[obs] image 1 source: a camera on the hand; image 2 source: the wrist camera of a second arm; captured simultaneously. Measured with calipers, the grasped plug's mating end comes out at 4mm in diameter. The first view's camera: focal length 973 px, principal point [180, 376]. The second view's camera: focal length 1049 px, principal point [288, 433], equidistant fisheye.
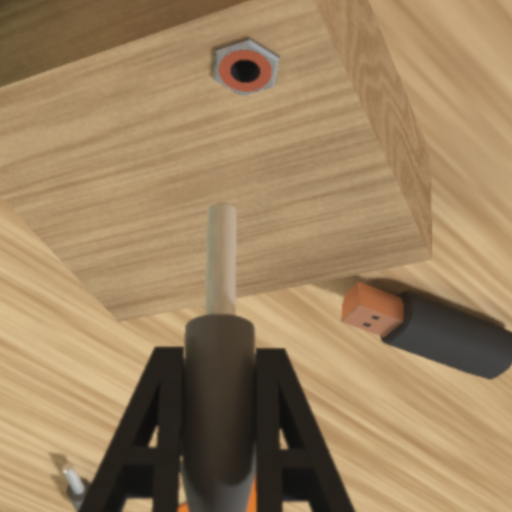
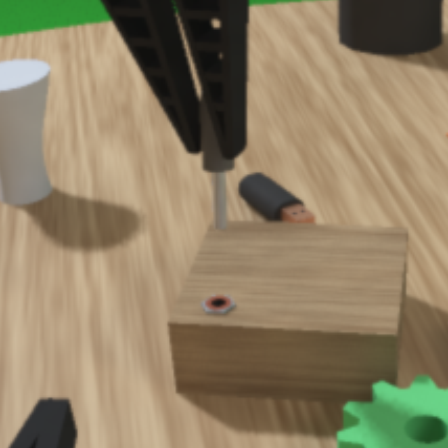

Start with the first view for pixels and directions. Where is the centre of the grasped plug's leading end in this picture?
[221, 207]

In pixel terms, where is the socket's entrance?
[245, 71]

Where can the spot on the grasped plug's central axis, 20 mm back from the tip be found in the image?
[219, 342]

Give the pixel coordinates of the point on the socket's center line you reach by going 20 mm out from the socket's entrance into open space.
[233, 174]

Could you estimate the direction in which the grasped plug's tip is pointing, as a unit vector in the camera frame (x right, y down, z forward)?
[0.03, -0.93, 0.36]

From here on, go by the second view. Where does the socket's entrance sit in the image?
[218, 302]

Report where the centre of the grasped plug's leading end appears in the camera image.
[220, 229]

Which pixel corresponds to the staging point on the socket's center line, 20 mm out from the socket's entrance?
[213, 244]

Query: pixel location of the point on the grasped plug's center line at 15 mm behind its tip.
[218, 178]

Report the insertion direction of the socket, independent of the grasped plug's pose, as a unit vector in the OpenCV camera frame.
[0.03, 0.77, 0.64]

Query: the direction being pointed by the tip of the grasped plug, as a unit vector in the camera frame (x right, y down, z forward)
[0.01, 0.87, 0.49]

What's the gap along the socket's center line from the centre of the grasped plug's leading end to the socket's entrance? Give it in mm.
24 mm

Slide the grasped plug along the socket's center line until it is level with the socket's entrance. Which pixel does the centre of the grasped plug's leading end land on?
[226, 300]

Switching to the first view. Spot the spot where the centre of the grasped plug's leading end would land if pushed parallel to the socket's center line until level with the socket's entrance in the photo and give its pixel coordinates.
[237, 83]

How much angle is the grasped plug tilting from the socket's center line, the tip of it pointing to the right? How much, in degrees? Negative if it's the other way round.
-5

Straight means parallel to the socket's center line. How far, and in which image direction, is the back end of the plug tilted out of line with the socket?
5° to the right

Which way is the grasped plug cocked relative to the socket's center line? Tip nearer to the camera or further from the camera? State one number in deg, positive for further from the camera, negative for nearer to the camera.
-9

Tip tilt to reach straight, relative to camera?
9° away from the camera.

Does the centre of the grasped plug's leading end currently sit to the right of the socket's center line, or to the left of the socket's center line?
Left

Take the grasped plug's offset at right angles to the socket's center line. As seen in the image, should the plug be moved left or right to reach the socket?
Right

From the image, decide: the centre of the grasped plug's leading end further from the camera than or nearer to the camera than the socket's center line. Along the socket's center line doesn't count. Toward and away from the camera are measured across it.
Further

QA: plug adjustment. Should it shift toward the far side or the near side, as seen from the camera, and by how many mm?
Near side, 2 mm
